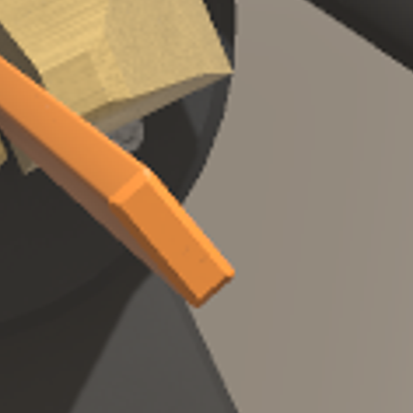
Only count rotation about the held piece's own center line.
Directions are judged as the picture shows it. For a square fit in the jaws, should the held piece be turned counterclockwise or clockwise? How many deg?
15.8° clockwise
